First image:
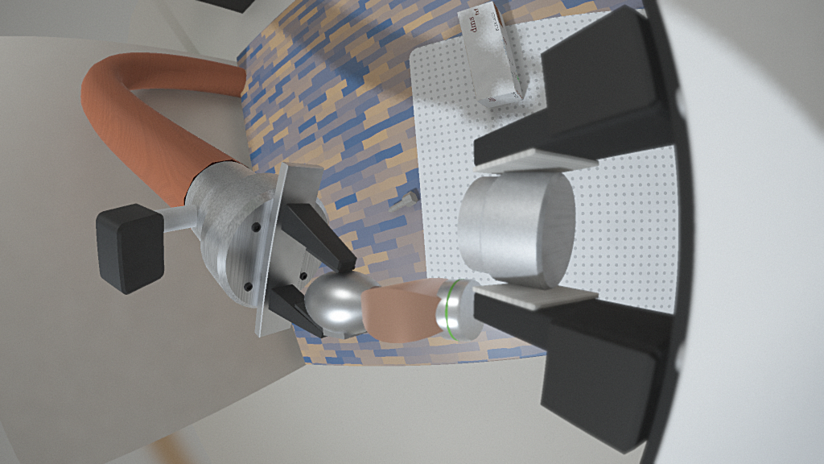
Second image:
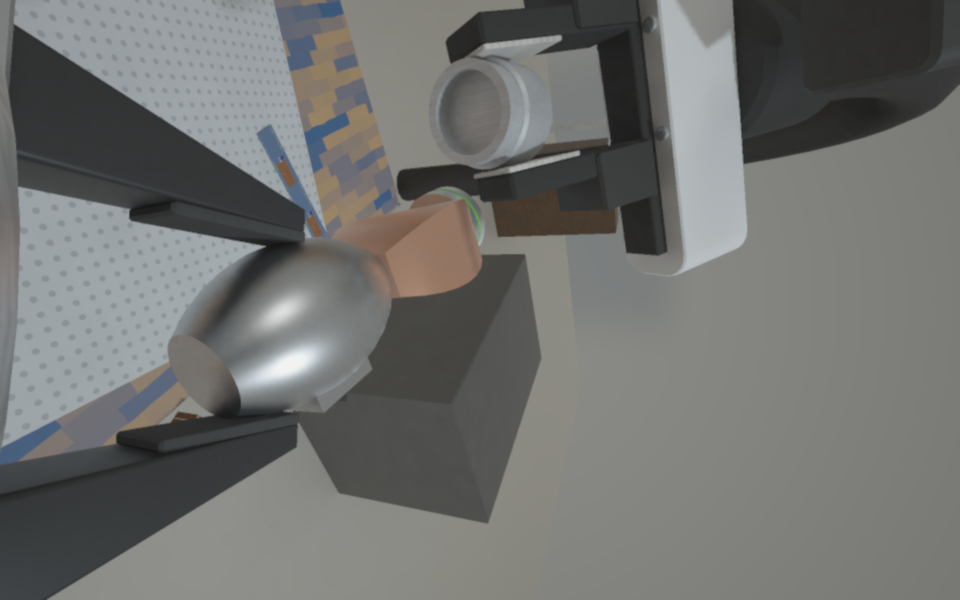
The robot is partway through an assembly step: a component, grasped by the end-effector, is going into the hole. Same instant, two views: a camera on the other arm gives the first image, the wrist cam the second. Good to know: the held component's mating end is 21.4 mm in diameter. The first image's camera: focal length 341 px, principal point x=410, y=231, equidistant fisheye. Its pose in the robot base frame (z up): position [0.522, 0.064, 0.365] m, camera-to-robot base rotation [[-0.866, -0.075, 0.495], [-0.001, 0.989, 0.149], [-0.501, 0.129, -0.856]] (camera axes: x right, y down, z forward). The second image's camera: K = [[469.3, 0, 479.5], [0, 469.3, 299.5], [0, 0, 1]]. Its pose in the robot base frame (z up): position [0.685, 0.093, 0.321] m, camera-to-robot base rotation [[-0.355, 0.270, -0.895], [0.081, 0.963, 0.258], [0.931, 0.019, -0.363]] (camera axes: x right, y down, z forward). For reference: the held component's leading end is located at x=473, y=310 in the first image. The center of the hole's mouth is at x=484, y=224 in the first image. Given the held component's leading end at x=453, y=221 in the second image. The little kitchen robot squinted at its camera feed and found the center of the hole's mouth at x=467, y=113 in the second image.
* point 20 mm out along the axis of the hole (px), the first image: x=432, y=218
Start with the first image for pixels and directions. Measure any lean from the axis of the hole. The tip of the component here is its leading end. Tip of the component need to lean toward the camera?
Yes
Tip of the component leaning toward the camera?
No
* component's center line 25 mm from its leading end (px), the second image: x=408, y=250
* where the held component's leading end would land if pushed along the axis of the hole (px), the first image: x=487, y=314
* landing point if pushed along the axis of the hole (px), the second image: x=463, y=219
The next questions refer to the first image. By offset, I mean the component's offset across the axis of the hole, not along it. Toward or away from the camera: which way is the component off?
Away from the camera
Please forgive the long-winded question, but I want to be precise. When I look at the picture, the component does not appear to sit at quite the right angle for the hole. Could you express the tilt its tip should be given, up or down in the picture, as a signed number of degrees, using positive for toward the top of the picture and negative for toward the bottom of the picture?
-11°
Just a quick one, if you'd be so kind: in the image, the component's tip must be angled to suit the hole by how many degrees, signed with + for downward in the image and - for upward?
+11°
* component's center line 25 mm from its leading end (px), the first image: x=413, y=307
